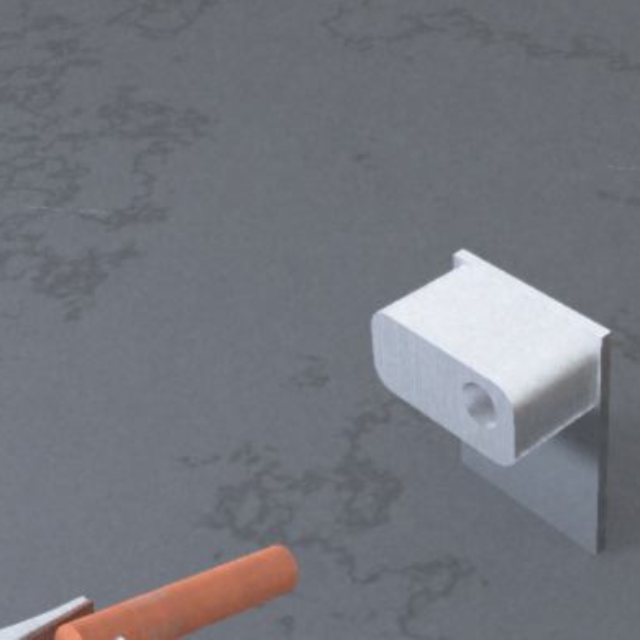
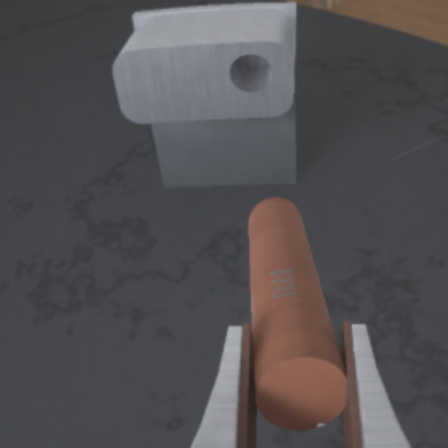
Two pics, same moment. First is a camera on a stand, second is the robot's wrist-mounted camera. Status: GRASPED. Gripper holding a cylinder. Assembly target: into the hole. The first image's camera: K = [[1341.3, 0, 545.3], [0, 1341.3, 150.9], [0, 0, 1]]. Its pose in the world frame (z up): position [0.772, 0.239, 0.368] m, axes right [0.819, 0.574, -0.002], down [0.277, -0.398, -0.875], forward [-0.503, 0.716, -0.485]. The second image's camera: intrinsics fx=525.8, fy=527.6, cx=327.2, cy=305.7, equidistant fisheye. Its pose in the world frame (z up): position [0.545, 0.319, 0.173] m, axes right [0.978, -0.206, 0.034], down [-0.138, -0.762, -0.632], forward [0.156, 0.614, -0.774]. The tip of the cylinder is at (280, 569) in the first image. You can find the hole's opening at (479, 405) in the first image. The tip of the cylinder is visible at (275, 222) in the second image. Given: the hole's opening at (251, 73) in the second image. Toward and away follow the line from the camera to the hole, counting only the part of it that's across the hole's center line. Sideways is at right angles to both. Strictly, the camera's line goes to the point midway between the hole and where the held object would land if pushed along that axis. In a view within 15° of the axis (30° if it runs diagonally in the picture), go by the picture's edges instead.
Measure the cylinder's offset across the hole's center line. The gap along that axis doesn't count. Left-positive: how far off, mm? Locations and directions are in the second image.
-11 mm
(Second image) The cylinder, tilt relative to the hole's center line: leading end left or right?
left
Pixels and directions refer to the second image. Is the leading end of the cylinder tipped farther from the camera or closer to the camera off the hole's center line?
farther
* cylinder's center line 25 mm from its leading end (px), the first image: (210, 597)
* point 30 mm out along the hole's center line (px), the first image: (409, 450)
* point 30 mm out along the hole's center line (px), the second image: (245, 111)
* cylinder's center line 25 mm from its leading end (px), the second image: (281, 265)
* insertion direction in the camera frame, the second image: [-0.05, -0.77, 0.63]
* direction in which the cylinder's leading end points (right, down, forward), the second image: [-0.14, -0.50, 0.86]
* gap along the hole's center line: 87 mm
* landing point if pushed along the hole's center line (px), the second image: (281, 72)
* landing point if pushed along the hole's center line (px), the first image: (503, 420)
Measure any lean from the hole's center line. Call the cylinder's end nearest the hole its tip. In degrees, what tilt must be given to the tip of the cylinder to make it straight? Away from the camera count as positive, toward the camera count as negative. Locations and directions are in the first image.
-19.1°
